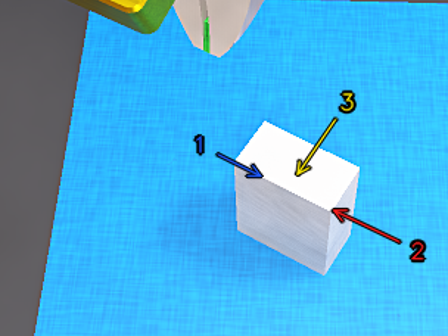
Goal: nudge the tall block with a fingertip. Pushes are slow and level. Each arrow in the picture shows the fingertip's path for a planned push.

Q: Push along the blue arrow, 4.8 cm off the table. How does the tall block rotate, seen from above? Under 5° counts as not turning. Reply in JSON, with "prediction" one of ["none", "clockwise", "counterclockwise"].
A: {"prediction": "none"}
